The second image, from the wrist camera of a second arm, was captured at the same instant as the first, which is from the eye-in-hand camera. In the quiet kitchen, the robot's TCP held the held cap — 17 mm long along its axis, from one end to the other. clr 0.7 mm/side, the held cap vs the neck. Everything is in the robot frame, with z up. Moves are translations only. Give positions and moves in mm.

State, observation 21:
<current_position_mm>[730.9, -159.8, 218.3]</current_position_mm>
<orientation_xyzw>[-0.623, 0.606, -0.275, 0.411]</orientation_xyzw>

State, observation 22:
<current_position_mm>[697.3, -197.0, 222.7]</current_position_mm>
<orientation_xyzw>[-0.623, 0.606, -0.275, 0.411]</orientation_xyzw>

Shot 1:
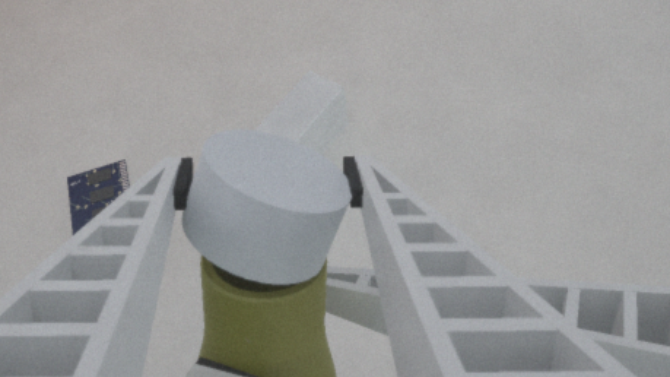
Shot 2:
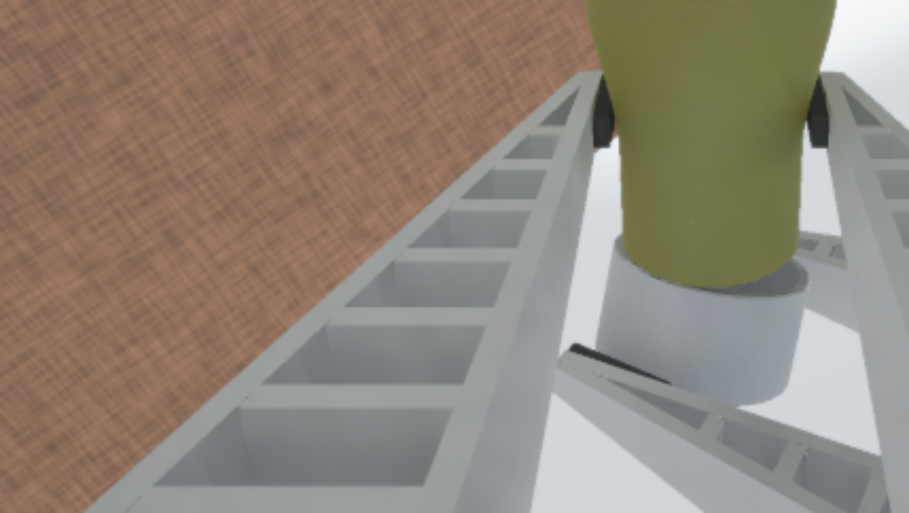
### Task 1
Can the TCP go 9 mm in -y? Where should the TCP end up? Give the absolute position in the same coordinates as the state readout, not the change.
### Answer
[697.3, -206.0, 222.7]
